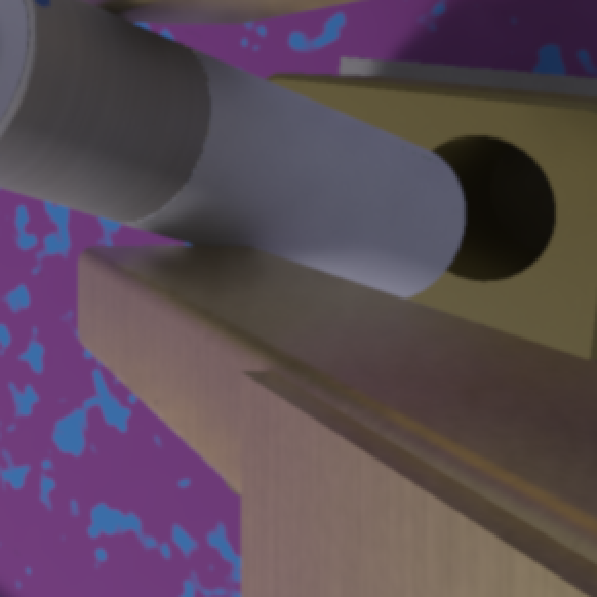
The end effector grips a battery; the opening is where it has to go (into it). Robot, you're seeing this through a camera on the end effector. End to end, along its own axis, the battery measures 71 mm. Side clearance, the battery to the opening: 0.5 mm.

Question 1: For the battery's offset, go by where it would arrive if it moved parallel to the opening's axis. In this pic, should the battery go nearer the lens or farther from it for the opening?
Nearer
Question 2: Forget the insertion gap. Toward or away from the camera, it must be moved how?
Toward the camera
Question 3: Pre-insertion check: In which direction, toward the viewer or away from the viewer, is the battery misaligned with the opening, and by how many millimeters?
Away from the viewer, 1.0 mm
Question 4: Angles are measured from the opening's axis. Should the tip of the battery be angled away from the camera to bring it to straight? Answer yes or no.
yes
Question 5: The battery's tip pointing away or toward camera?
toward
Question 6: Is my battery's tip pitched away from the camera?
No.
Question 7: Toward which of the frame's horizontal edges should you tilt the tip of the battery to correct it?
Toward the top edge
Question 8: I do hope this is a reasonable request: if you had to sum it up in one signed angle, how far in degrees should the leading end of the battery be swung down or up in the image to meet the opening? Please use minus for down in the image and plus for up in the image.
+19°
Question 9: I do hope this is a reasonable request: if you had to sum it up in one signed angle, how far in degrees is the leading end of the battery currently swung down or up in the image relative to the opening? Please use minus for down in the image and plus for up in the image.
-19°
